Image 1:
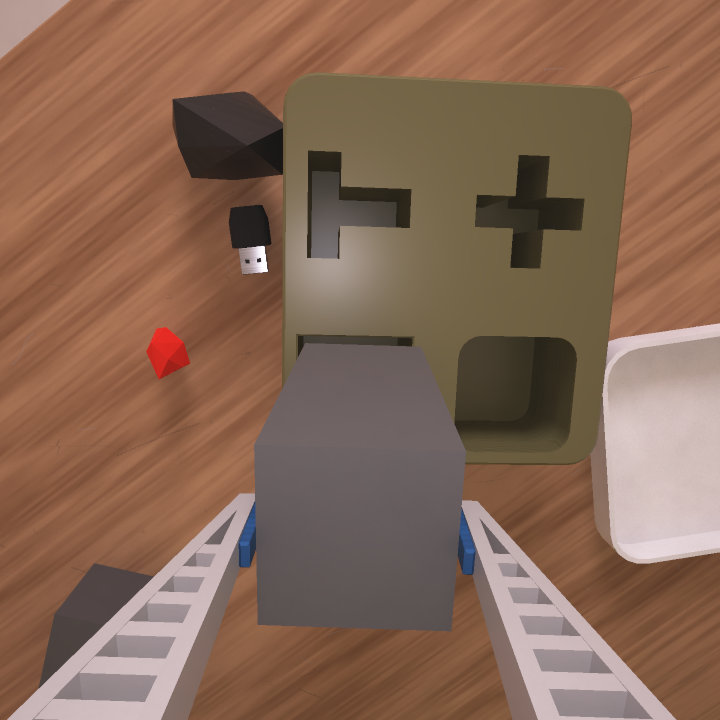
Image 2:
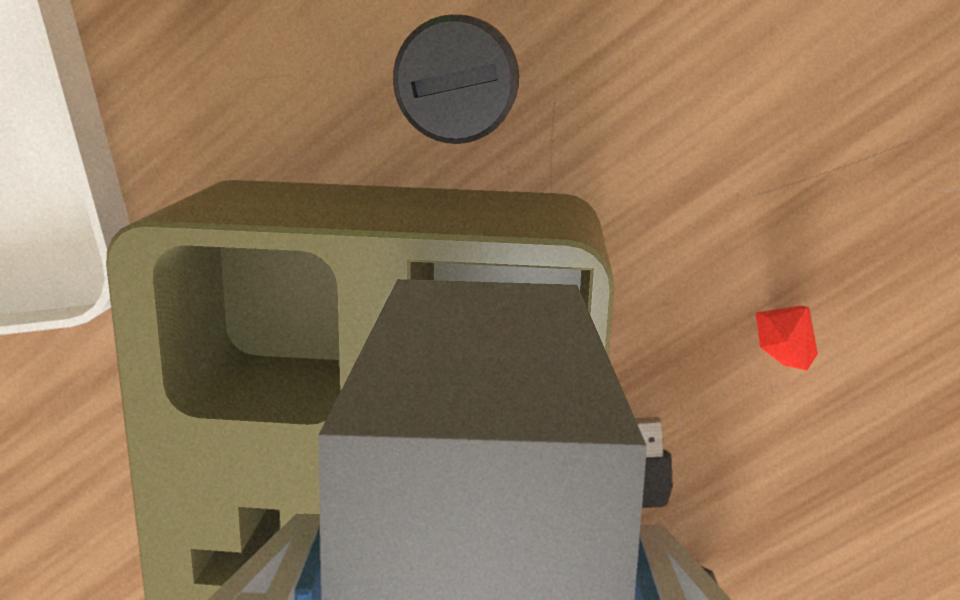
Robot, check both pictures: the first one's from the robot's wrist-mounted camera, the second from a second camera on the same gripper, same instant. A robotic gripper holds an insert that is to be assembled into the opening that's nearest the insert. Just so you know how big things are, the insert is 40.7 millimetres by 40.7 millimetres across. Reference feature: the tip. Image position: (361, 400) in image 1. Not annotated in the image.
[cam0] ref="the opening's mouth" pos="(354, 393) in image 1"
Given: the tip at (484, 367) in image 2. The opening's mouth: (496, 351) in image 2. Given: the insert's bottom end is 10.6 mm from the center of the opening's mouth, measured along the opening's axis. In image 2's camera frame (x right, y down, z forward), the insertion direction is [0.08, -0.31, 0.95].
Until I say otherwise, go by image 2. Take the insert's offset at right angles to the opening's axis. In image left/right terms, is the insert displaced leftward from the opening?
Yes
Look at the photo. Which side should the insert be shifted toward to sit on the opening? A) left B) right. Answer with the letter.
B
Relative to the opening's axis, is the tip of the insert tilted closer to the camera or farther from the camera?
farther
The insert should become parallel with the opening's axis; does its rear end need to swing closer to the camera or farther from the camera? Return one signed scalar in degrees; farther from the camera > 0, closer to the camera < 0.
4.6
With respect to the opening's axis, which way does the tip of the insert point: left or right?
left
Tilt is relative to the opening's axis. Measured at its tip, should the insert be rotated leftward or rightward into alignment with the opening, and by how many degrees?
Rightward, 3.0°
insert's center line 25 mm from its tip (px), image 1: (360, 425)
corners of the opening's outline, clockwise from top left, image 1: (298, 336), (412, 338), (407, 447), (297, 446)
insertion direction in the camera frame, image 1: [-0.05, -0.18, 0.98]
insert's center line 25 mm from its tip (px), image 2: (483, 406)
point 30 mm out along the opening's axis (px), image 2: (487, 402)
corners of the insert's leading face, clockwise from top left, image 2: (397, 279), (577, 284), (567, 451), (396, 446)
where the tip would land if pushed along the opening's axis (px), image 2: (487, 350)
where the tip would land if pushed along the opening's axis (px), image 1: (359, 393)
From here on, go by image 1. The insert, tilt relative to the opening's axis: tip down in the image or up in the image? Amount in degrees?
4.0° up
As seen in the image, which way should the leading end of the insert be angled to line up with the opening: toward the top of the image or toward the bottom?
bottom
